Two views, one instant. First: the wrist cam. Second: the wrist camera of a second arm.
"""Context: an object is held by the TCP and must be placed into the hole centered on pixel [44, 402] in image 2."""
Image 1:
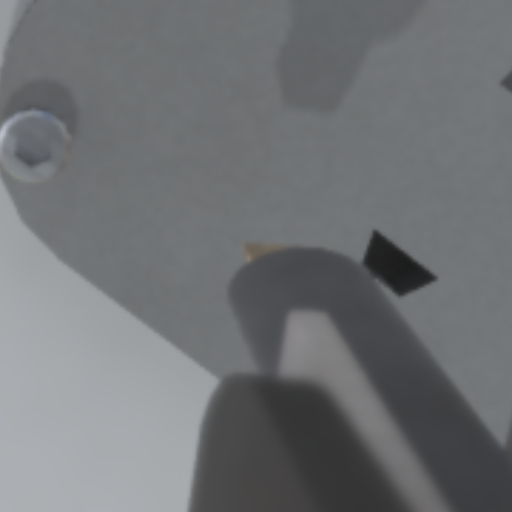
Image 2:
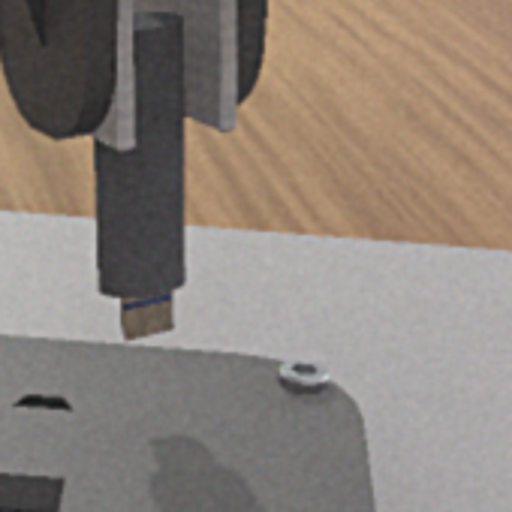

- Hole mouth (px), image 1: (393, 268)
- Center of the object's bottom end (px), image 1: (281, 261)
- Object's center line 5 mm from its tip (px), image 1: (304, 299)
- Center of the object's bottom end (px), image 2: (143, 332)
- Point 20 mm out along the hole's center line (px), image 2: (51, 199)
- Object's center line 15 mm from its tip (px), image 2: (140, 176)
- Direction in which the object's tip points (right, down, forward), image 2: [0.01, 0.91, 0.41]
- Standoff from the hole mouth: 6.3 mm
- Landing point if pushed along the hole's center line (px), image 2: (139, 392)
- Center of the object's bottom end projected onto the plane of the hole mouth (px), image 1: (260, 229)
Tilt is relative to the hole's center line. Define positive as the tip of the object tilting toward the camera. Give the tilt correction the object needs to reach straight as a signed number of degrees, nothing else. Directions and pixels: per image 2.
-3
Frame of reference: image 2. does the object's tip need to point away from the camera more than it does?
yes
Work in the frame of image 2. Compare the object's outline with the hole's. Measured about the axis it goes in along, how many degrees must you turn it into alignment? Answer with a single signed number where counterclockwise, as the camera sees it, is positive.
-33 degrees
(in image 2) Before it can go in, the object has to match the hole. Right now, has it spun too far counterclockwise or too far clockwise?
counterclockwise
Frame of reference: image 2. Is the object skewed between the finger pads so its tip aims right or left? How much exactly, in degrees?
0°
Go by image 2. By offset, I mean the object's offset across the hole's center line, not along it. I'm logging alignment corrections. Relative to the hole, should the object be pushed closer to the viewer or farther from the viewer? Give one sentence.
It should be pushed closer to the viewer.
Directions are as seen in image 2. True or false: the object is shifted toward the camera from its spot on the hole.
False
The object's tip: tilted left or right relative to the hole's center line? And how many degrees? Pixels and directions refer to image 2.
Right, 4°
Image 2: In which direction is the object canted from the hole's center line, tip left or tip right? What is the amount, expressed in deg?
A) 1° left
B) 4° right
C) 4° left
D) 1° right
B
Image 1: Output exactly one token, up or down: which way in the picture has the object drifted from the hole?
up
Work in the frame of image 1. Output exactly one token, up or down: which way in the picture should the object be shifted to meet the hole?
down
